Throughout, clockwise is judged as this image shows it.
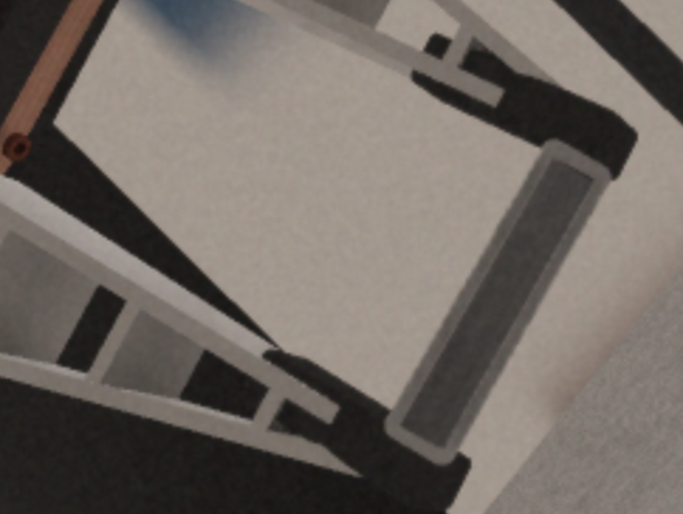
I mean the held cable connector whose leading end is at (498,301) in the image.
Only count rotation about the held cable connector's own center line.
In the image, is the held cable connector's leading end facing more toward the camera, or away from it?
Toward
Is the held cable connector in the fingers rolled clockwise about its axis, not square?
Yes
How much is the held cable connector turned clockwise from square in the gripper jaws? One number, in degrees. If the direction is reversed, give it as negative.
3
